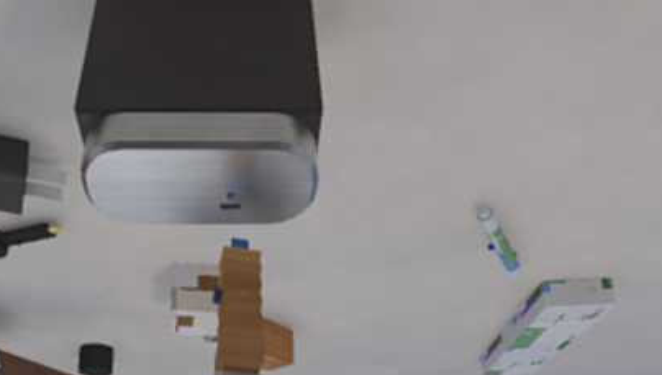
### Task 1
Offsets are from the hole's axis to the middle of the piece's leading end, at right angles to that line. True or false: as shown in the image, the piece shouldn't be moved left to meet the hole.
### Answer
False

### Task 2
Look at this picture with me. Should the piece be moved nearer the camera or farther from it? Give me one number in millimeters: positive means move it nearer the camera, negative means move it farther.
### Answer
+3 mm

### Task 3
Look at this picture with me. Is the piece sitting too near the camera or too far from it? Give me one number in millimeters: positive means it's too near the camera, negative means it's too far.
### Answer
-3 mm

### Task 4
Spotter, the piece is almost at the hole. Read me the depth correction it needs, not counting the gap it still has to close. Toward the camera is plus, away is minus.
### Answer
+3 mm
